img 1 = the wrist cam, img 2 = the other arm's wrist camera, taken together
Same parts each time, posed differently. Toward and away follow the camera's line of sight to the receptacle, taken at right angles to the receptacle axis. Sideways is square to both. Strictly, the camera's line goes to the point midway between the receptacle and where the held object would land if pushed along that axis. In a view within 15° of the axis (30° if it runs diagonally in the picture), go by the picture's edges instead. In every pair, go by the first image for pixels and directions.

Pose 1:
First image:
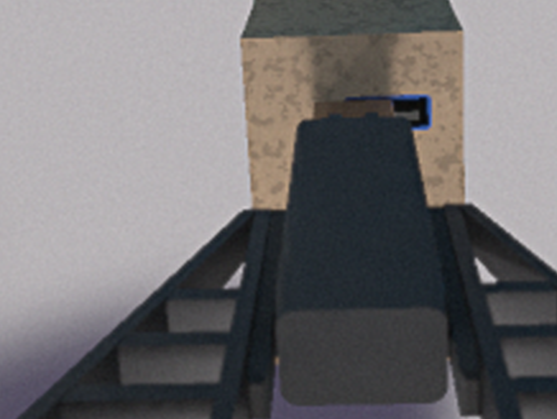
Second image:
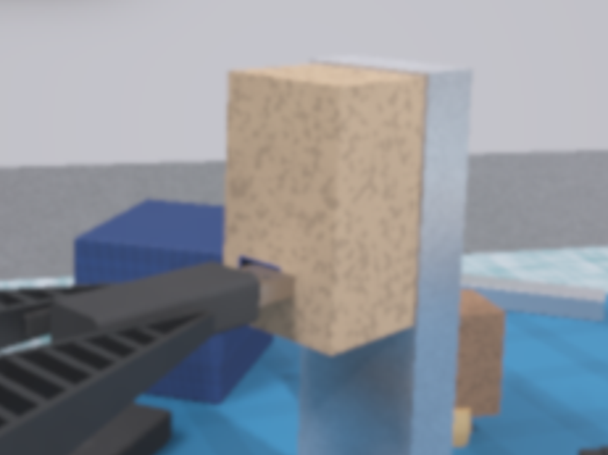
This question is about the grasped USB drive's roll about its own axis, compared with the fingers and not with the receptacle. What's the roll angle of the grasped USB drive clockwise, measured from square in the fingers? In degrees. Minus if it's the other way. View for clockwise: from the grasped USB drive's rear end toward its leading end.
0

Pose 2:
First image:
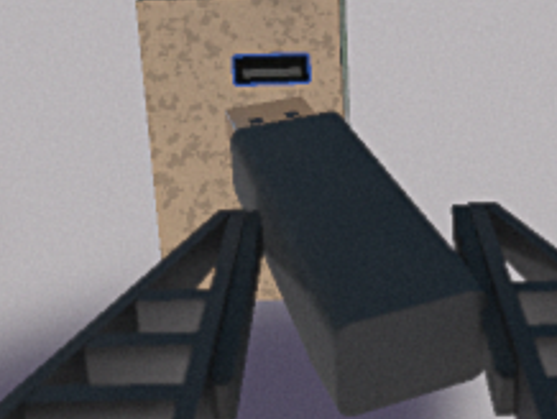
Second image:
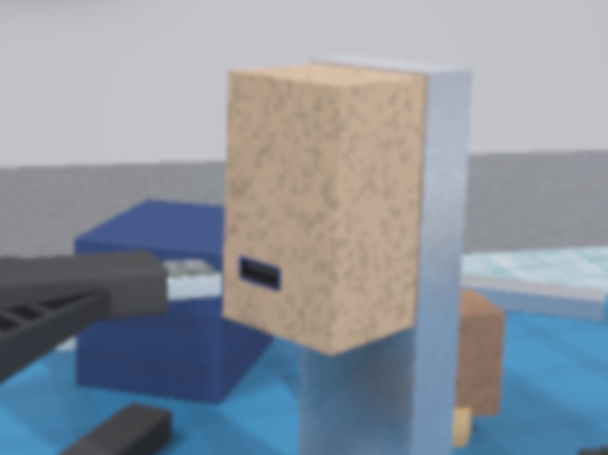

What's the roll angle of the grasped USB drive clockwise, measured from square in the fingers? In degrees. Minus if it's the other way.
0

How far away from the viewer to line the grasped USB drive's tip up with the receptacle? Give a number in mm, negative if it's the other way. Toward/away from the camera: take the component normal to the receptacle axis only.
-1.9

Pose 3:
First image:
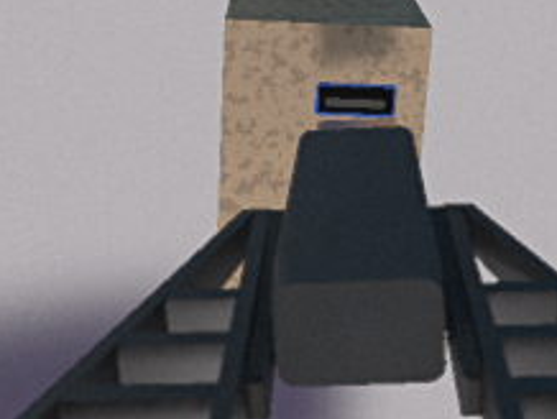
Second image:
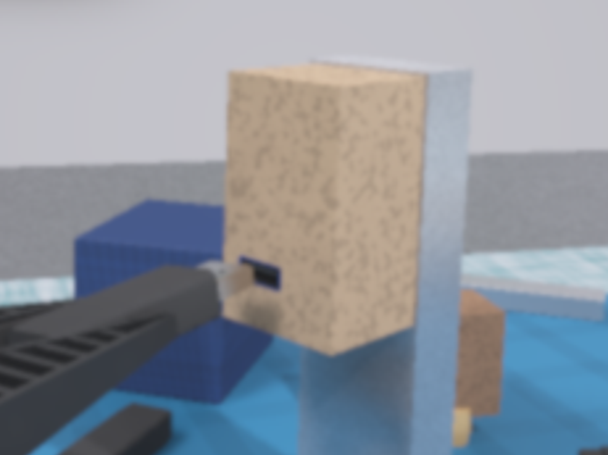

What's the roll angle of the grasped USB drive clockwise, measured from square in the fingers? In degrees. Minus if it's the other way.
-1

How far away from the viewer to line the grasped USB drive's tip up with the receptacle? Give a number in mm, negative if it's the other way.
-1.7

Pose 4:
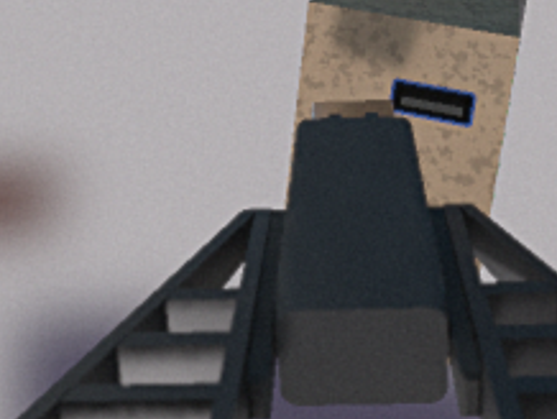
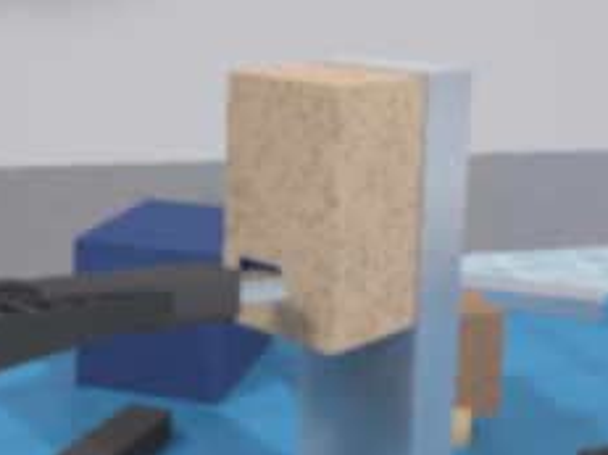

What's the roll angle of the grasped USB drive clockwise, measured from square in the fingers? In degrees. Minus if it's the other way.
0

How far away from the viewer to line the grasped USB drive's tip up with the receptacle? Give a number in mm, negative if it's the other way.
-4.6

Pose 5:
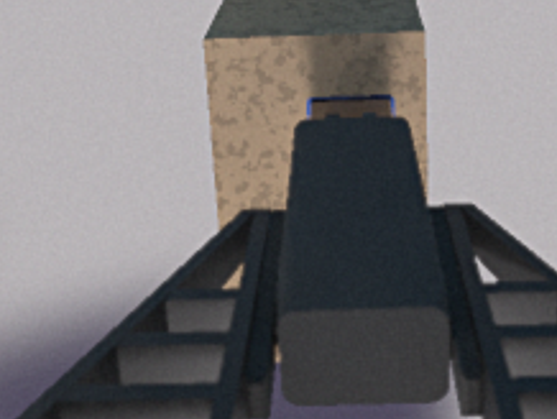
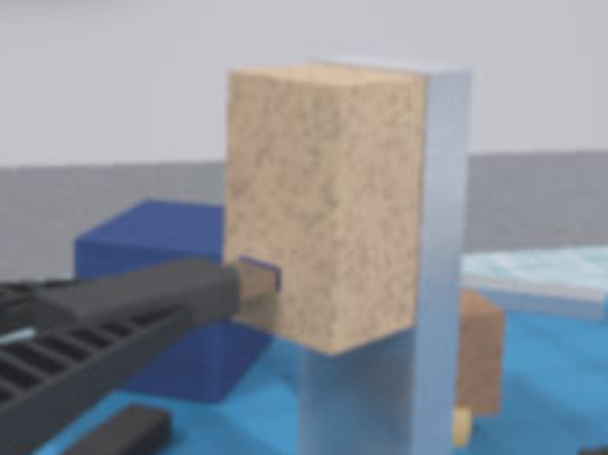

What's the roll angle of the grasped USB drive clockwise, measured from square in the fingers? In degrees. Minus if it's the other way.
0

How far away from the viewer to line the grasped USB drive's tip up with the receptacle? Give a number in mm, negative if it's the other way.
0.1

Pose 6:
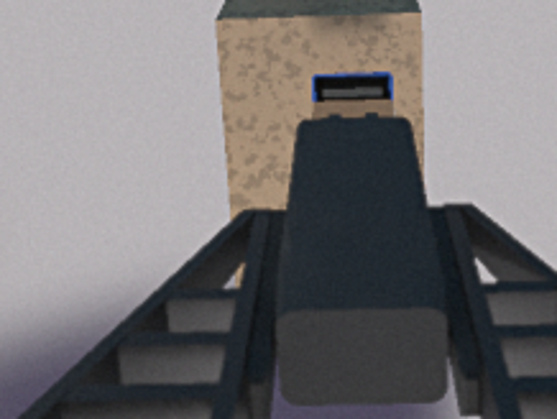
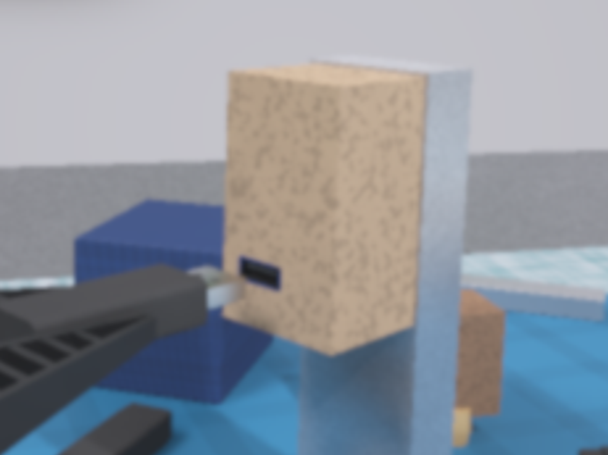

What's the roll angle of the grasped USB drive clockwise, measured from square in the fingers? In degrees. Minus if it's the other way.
0

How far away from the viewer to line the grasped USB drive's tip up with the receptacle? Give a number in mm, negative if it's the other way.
0.0
